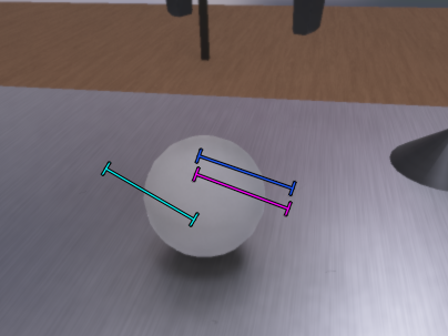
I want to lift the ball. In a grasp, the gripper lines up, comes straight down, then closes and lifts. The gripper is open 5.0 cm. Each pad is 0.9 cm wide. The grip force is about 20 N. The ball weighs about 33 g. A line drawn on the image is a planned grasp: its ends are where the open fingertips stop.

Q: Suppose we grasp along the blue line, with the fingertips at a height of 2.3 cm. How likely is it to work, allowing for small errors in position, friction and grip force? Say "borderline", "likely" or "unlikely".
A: unlikely
